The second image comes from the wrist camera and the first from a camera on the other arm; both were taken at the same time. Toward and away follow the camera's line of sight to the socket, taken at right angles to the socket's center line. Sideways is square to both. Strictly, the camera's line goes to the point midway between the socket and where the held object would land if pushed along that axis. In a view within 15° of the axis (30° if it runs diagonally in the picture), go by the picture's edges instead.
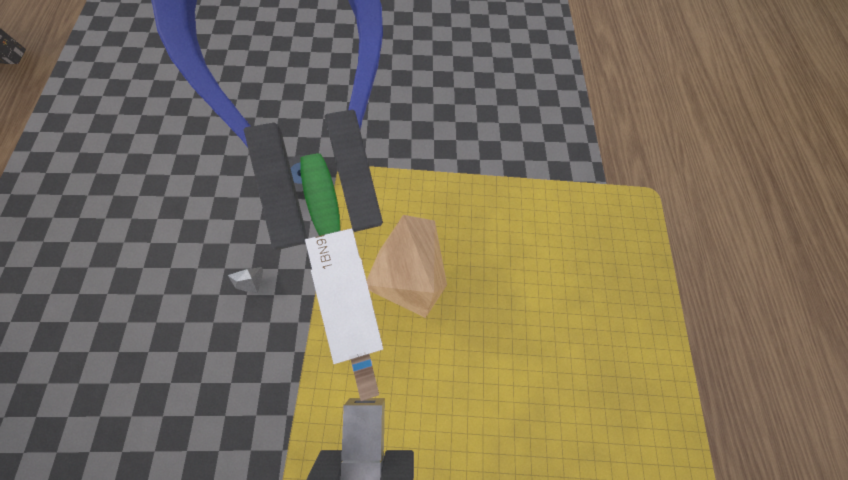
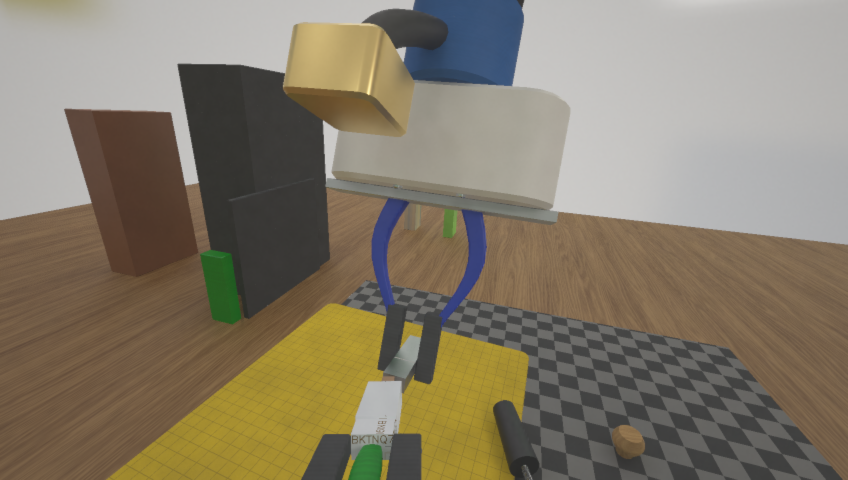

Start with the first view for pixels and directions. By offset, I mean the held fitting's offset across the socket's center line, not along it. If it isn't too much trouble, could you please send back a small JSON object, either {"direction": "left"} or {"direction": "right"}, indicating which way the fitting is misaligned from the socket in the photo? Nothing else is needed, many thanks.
{"direction": "right"}

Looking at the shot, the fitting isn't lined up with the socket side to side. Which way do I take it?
Left

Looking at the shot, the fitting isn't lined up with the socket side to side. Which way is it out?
Right

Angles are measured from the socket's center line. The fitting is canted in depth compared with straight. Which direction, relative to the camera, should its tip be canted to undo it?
Toward the camera

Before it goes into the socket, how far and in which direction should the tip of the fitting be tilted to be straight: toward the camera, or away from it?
7° toward the camera

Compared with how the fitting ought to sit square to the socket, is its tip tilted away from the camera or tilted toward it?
Away from the camera

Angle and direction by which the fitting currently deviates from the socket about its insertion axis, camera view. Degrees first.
9° counterclockwise

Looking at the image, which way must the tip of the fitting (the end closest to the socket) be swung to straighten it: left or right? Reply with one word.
left

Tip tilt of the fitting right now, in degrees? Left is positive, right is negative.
-15°

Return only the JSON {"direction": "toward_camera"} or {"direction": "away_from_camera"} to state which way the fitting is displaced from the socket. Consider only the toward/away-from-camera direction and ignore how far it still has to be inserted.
{"direction": "toward_camera"}
